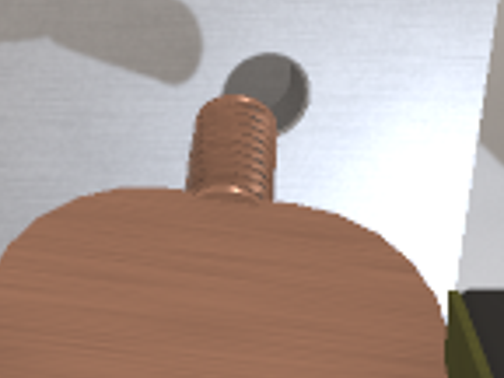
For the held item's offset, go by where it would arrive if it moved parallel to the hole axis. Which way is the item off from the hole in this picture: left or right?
left
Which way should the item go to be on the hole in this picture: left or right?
right
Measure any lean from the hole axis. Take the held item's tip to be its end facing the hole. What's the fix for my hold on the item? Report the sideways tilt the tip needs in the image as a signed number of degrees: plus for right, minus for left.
-16°
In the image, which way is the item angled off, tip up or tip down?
Tip up
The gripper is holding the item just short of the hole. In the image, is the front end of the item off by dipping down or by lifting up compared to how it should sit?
up
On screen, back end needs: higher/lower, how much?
Higher, 19°
